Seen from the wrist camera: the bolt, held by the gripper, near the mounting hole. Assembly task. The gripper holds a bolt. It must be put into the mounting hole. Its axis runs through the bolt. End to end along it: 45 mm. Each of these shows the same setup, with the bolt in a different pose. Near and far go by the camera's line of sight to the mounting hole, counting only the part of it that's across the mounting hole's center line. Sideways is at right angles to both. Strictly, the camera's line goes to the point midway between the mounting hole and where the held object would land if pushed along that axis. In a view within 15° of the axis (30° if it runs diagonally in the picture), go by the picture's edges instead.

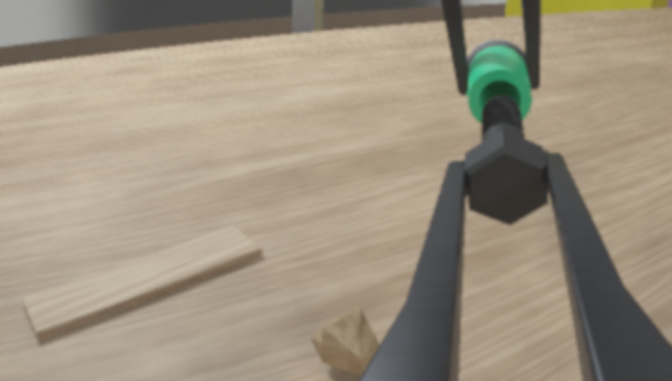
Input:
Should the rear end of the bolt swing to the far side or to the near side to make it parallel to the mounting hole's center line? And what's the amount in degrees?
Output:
0 degrees
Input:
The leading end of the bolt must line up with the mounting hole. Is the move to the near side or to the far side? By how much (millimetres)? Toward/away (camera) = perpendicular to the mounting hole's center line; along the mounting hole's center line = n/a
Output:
0.0 mm
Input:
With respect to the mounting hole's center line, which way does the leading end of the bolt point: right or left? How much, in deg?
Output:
0 degrees
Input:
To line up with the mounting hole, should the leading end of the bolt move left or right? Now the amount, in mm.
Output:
0.0 mm
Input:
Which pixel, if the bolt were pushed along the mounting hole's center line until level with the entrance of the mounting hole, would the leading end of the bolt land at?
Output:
(500, 100)

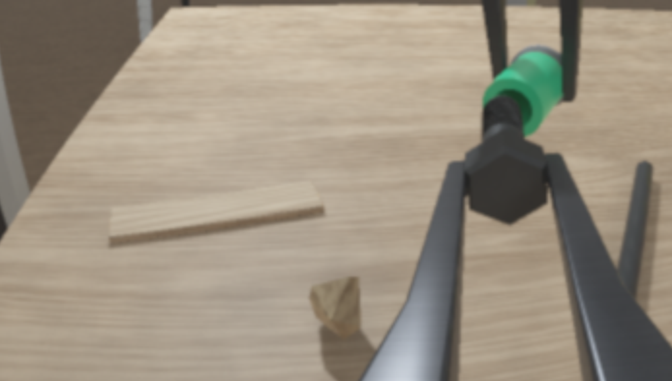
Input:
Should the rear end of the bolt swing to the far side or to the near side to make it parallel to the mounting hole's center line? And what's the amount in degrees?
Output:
16 degrees to the far side
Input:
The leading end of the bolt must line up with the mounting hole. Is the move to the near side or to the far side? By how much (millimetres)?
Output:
0.7 mm to the far side
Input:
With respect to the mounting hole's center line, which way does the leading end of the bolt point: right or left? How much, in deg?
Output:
17 degrees left
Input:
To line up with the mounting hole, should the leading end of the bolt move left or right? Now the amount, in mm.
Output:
1.5 mm right
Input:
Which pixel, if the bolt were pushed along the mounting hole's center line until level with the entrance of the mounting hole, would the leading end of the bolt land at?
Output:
(509, 104)
